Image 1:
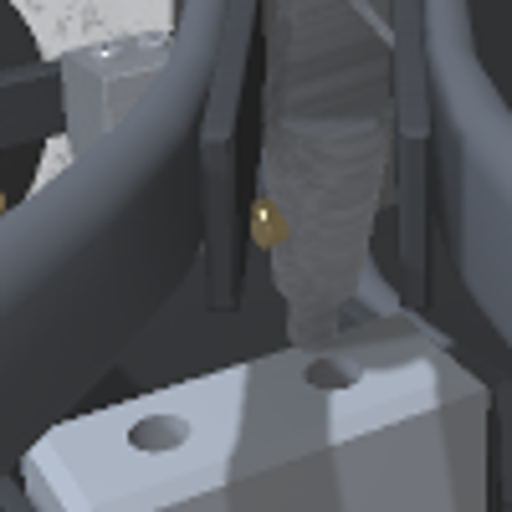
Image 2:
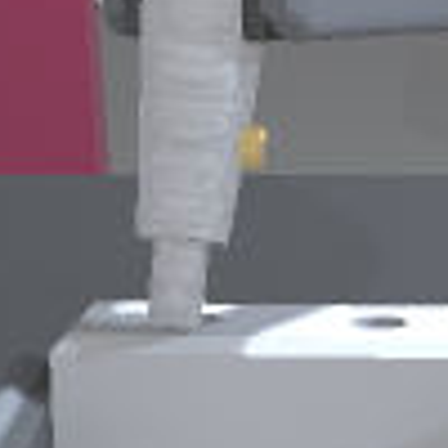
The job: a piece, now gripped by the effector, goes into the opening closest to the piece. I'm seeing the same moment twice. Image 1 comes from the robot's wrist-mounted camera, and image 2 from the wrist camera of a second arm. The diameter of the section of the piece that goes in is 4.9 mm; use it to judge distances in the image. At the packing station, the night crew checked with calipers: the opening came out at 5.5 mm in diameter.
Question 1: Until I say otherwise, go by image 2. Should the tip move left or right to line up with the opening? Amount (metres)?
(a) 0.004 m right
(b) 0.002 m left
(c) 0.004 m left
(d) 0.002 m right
d
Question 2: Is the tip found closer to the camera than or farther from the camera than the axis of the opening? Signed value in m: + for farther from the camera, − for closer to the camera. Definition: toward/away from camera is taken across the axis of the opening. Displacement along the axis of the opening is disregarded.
-0.006
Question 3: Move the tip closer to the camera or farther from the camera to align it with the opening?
farther
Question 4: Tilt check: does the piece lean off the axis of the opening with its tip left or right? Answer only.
left
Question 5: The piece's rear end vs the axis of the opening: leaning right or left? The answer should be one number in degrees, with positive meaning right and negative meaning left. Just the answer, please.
6.5
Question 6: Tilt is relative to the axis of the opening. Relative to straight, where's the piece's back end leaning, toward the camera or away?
It's leaning away from the camera.
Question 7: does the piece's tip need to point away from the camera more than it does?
yes
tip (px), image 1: (312, 332)
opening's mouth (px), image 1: (333, 373)
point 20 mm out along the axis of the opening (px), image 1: (329, 176)
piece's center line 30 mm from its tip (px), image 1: (330, 90)
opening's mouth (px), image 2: (193, 319)
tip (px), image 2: (173, 326)
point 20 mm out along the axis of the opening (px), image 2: (191, 107)
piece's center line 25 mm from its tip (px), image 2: (201, 54)
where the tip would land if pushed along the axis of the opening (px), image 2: (173, 335)
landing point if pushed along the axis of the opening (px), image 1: (312, 340)
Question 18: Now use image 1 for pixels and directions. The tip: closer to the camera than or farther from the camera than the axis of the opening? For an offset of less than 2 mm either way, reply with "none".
farther
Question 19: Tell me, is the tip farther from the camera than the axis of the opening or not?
yes
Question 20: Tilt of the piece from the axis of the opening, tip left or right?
left
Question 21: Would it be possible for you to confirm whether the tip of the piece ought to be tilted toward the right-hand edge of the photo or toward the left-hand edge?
It ought to be tilted toward the right-hand edge.
